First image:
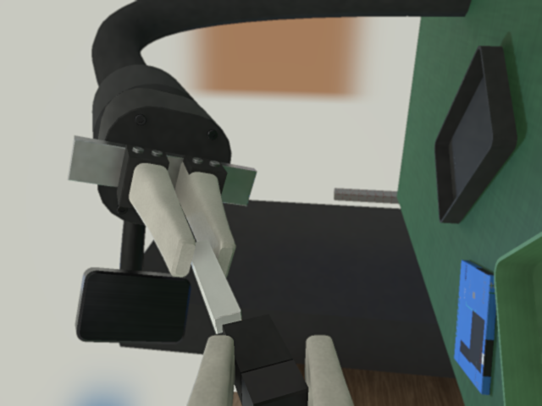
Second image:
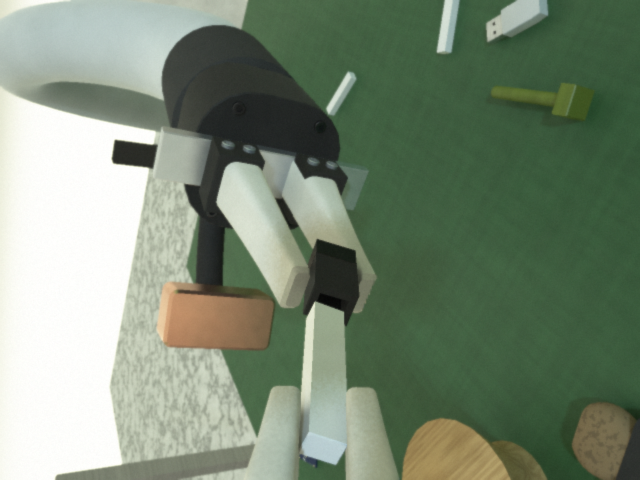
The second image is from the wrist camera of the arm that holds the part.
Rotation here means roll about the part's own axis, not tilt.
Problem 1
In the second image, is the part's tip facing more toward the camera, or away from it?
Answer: away

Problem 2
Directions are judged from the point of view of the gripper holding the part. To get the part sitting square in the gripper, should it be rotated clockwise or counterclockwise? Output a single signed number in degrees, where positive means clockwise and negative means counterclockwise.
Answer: -22
